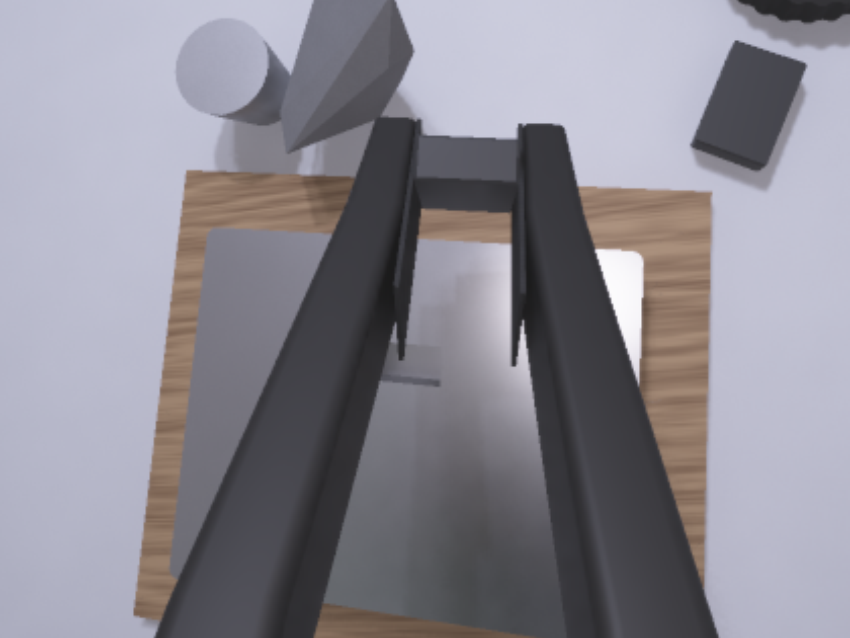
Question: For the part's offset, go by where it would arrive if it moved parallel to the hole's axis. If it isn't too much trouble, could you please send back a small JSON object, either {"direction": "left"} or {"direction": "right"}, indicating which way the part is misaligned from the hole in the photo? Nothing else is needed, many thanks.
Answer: {"direction": "right"}
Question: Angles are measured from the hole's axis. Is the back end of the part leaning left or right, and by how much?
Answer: Right, 9°
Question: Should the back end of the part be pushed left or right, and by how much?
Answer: Left, 9°
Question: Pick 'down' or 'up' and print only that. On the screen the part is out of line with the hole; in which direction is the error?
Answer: up
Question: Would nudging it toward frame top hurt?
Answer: Yes
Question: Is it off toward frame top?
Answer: Yes
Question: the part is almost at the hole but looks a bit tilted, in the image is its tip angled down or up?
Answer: its tip is angled down.
